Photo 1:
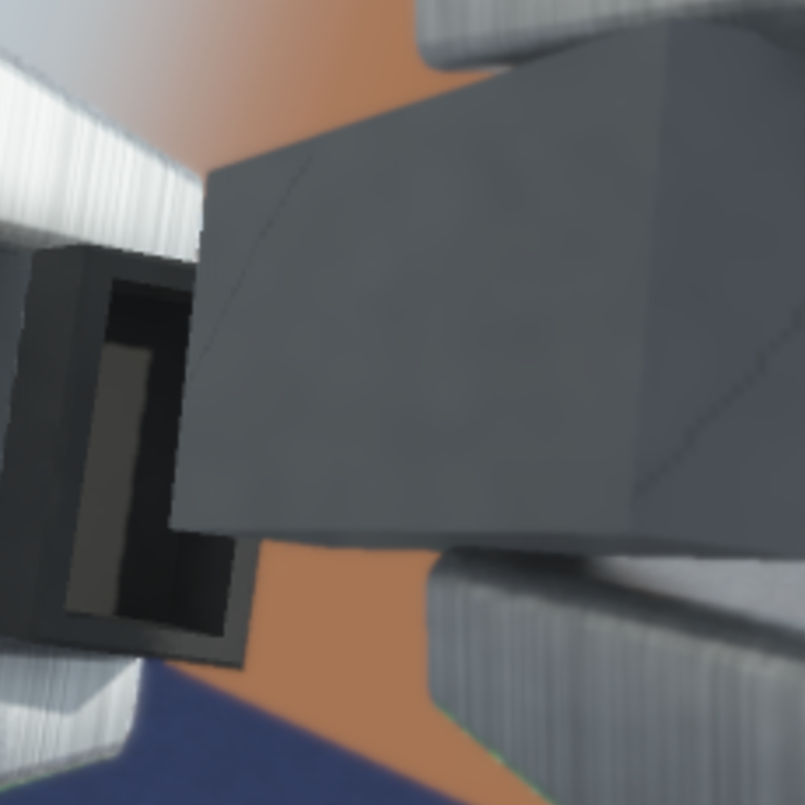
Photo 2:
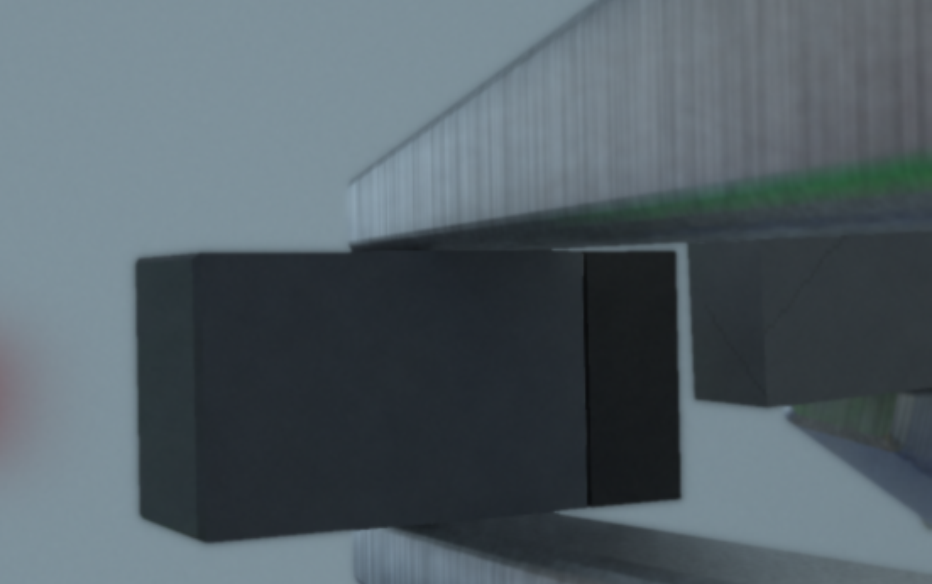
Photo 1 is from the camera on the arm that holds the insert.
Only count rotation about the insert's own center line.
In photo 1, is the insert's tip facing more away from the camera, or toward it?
Away
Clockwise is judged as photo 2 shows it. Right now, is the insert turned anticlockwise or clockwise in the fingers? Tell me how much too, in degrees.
10° anticlockwise
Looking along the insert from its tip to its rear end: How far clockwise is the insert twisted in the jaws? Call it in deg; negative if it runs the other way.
-10
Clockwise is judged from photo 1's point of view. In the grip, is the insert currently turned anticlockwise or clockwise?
Clockwise
